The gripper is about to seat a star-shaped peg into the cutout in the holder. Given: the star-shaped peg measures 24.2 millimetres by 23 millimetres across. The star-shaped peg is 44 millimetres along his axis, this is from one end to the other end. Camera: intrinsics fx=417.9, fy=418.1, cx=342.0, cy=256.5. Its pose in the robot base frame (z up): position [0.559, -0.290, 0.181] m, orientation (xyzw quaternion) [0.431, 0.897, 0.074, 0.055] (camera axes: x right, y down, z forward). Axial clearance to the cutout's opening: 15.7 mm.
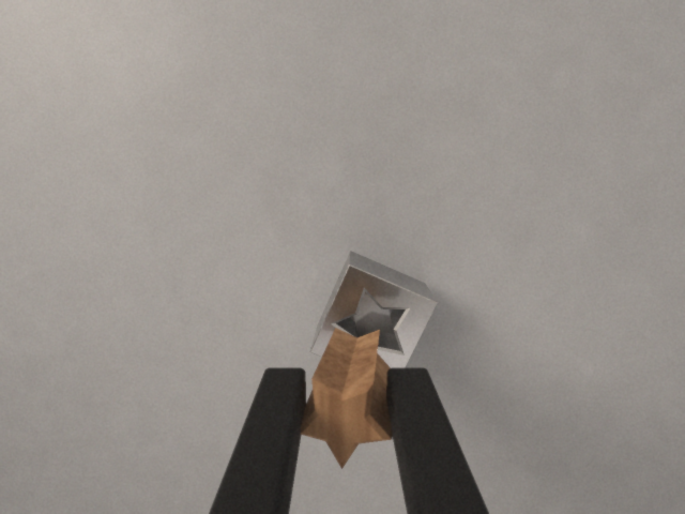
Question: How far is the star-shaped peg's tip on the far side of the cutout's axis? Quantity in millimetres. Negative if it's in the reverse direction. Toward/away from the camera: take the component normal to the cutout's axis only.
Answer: 4.2
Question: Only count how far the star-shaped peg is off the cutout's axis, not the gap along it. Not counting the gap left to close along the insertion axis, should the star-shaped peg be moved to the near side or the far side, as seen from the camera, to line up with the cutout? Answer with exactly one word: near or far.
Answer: near
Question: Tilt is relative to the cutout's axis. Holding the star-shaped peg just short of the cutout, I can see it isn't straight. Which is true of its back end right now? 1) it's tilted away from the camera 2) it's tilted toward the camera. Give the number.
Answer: 2
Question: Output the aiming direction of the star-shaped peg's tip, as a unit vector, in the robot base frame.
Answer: [-0.02, 0.10, -1.00]
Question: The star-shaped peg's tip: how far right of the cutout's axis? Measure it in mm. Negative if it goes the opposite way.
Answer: -6.0
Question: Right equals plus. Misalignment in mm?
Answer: -6.0 mm
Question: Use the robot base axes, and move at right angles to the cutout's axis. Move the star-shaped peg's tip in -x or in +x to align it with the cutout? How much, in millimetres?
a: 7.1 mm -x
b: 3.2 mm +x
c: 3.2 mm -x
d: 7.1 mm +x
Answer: a
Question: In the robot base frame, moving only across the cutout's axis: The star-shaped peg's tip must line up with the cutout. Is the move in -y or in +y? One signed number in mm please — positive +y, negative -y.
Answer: 1.7
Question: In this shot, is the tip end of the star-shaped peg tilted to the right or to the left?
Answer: It's tilted to the right.
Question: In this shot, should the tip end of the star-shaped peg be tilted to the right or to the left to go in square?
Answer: It should be tilted to the left.
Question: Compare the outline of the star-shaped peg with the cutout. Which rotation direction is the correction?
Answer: Clockwise
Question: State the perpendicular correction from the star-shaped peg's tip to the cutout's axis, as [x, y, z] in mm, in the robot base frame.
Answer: [-7.1, 1.7, 0.0]
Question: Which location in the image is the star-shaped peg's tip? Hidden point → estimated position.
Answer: [357, 356]
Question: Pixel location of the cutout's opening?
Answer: [372, 328]
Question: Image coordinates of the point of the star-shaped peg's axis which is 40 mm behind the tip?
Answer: [343, 415]
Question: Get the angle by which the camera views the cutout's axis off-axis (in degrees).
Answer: 20°
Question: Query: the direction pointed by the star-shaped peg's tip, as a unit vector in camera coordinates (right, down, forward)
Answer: [0.12, -0.13, 0.98]
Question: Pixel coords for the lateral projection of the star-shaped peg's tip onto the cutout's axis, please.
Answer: [374, 344]
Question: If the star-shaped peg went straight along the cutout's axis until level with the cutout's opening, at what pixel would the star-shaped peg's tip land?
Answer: [357, 339]
